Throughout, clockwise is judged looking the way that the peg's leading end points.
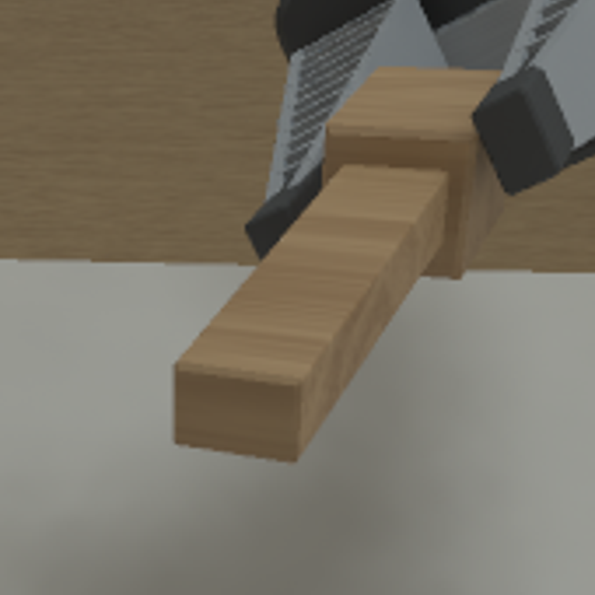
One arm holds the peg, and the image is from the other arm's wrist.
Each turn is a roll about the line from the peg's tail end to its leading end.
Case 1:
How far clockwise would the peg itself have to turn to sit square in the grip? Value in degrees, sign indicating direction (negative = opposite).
30

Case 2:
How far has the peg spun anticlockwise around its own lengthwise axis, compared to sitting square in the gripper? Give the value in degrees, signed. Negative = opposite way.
30
